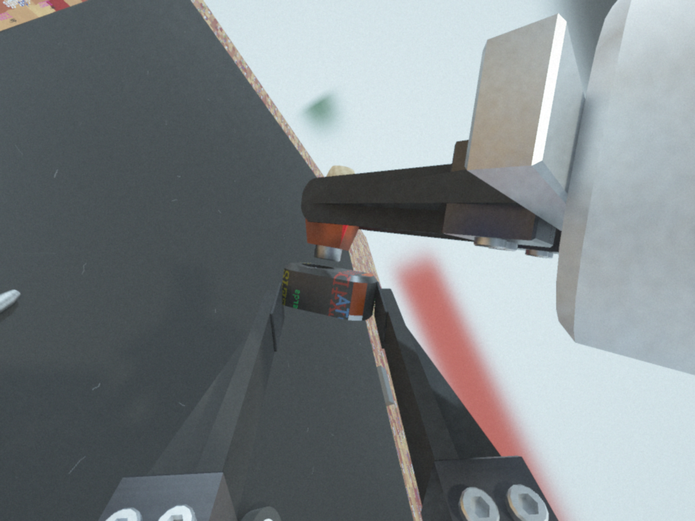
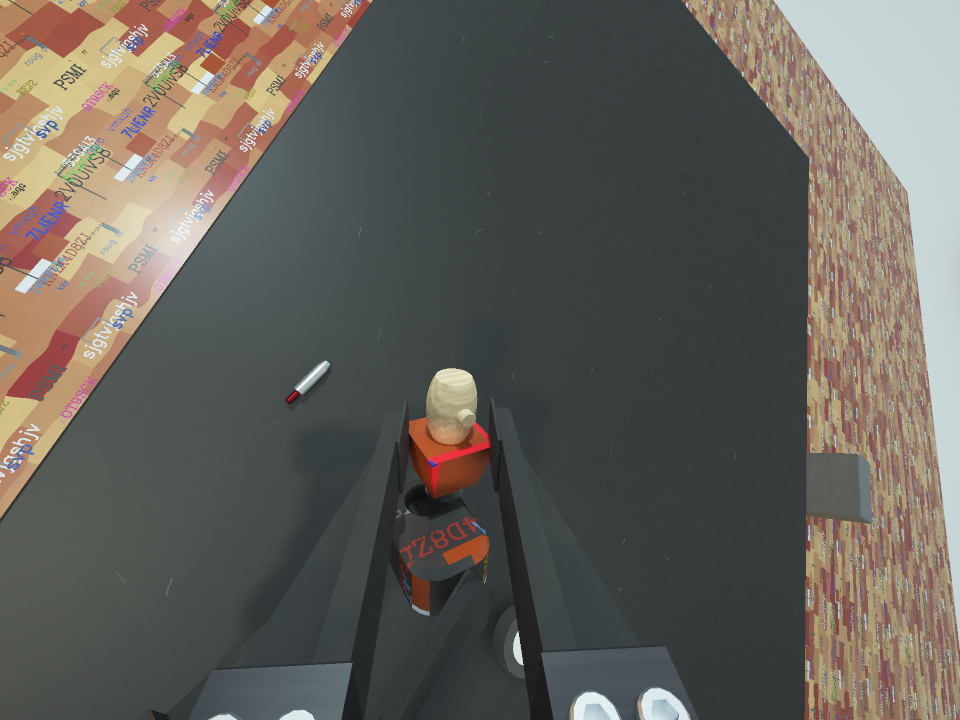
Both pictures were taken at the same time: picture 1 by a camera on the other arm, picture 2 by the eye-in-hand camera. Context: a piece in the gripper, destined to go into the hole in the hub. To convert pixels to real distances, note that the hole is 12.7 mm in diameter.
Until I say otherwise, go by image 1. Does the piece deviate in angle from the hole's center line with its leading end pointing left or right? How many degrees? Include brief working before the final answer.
Leading end at [326, 259]
30 mm back along its center line: [339, 191]
If it were straight, that would be at [336, 190]
The difference has a component of 2.6 px right
At about 2.32 px/mm, that's 2.6 / 2.32 = 1.1 mm
Its back end leans asin(1.1 / 30) = 2° that way, so its leading end points left
=> 2° left
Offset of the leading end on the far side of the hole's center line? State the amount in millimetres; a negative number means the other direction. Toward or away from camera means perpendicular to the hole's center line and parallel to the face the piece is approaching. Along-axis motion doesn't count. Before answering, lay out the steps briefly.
Image 1: leading end at [326, 259], hole at [317, 266]
Image 2: leading end at [443, 489], hole at [426, 499]
Let g be the gap along the axis, d the offset away from image 1's camera, and s the offset to the right in image 1
s ≈ 3.3 mm
In image 1 it looks 3.4 mm out along the axis: 1.0 g + 0.09 d = 3.4
In image 2 it looks 5.2 mm across the axis (right is positive): 0.69 d + 0.72 s = 5.2
Solving: g = 3.0 mm, d = 4.1 mm
=> +4.1
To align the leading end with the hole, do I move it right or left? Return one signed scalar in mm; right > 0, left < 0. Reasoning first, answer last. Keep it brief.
Leading end at [326, 259], hole at [317, 266]
Gap along the axis ≈ 3.1 mm
Pushed straight in, it lands at [325, 266]
Its miss has a component of 7.7 px right
Scale that way ≈ 2.34 px/mm
Offset = 7.7 / 2.34 = 3.3 mm
=> -3.3
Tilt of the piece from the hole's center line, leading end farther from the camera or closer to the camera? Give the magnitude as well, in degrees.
2° closer
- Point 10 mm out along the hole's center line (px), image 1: [321, 242]
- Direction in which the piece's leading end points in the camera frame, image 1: [-0.18, 0.98, 0.02]
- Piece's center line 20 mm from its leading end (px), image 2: [448, 436]
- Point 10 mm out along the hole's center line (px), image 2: [426, 473]
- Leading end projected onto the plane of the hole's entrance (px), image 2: [443, 496]
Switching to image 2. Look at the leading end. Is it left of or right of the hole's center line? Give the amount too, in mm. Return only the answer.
5.2 mm right
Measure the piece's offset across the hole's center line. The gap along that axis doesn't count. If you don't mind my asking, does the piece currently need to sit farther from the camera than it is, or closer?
closer
